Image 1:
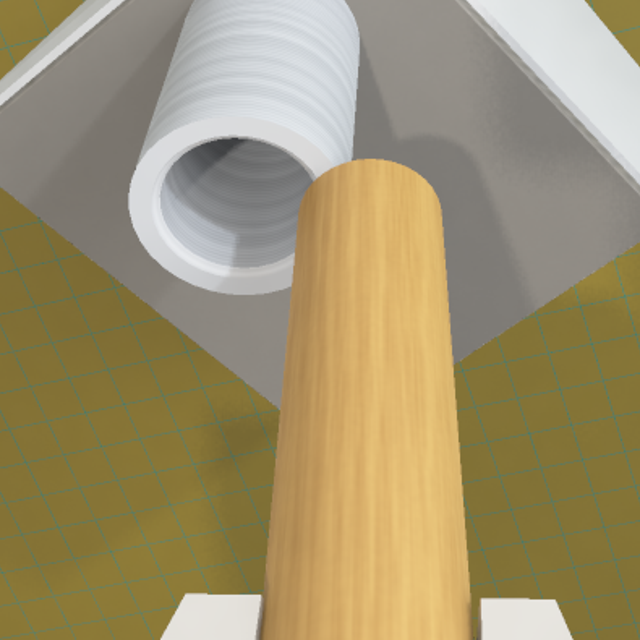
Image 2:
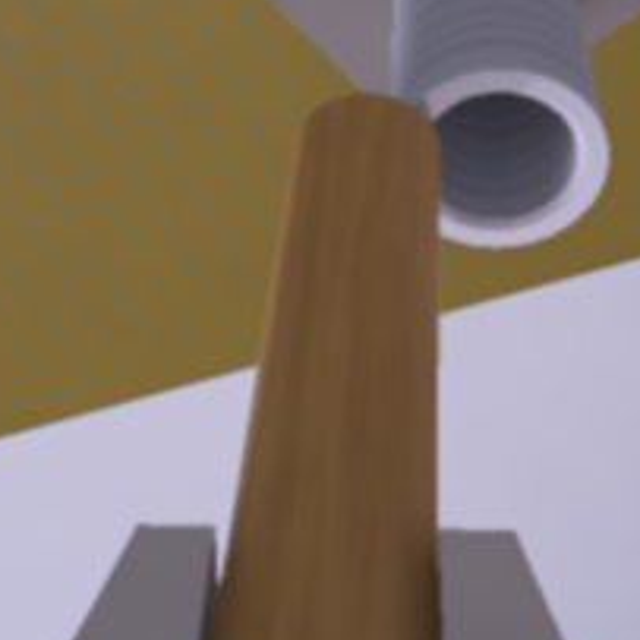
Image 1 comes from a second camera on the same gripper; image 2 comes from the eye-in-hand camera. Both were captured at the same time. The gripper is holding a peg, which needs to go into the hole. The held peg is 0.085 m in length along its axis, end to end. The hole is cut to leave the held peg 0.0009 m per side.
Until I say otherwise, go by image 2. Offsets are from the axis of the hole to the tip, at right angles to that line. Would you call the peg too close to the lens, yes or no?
Yes
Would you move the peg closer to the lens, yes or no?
No
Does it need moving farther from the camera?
Yes.
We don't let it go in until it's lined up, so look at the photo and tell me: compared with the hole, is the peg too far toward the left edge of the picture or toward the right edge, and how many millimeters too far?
Toward the left edge, 15.3 mm
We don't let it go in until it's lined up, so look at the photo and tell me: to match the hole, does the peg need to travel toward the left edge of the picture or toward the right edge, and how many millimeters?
Toward the right edge, 15.3 mm
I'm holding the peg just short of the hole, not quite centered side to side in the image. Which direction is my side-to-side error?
Leftward.
